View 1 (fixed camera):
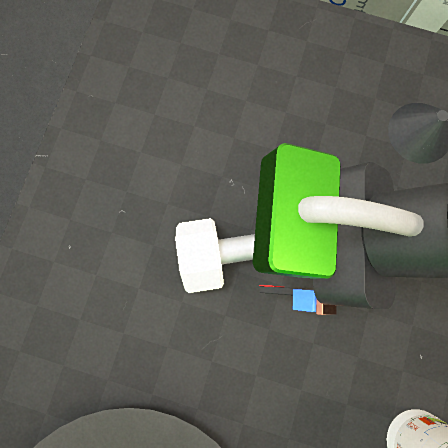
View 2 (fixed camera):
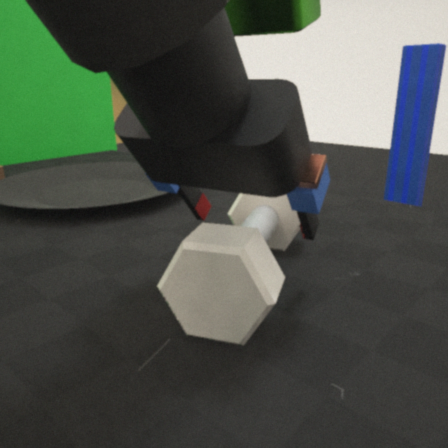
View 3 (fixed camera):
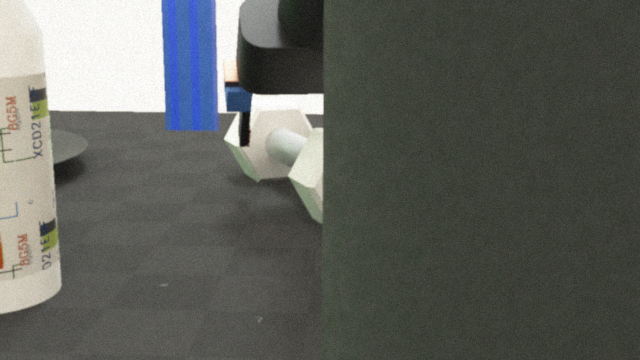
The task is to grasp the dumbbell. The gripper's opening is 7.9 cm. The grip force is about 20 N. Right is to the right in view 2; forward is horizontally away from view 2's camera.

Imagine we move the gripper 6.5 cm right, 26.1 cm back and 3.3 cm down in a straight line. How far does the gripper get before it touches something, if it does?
About 4.9 cm
